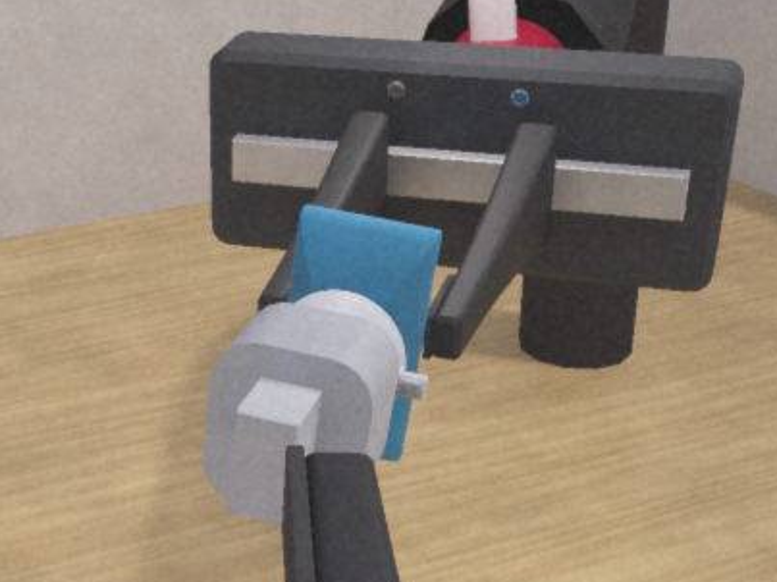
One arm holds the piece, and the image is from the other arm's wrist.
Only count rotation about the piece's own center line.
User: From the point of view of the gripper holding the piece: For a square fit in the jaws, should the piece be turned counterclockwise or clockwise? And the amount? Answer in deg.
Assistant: clockwise, 6°

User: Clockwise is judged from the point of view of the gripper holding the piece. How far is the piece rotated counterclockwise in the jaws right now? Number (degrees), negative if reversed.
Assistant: +6

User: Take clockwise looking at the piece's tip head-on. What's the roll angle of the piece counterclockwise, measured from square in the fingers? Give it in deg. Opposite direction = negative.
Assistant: -6
